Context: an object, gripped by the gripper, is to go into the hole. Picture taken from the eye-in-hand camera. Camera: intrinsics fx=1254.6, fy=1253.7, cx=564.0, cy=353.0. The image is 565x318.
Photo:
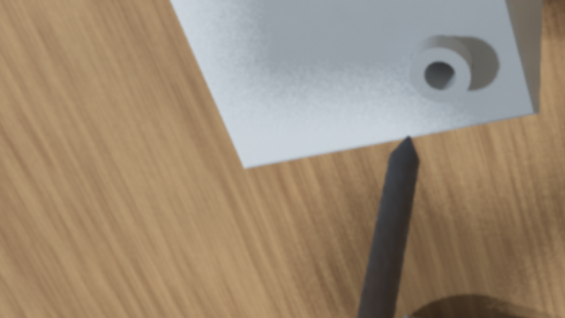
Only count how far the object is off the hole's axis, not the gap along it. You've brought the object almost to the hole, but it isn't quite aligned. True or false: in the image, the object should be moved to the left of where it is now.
False
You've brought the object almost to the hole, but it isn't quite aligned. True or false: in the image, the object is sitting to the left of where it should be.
True
